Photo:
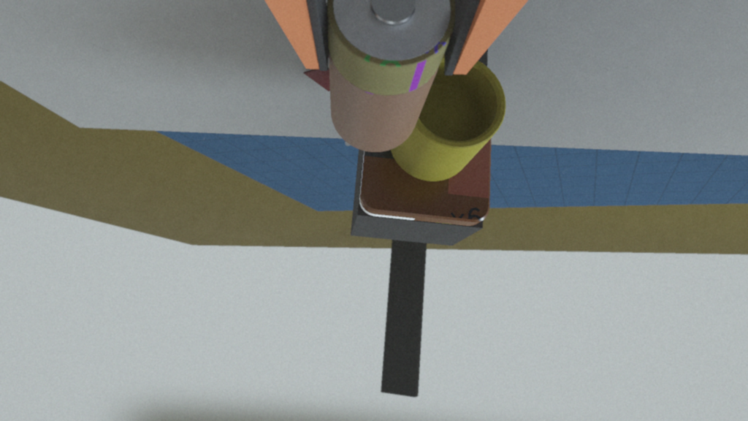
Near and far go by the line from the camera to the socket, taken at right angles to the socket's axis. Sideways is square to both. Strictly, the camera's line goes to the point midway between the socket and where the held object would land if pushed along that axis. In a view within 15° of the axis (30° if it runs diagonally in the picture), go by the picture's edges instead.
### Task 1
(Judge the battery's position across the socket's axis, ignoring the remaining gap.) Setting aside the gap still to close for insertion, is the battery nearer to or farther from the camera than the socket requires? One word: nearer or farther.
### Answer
nearer

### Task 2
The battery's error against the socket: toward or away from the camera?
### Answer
Toward

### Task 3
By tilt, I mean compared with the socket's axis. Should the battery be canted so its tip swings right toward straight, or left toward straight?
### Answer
Left

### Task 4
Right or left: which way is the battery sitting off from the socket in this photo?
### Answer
left
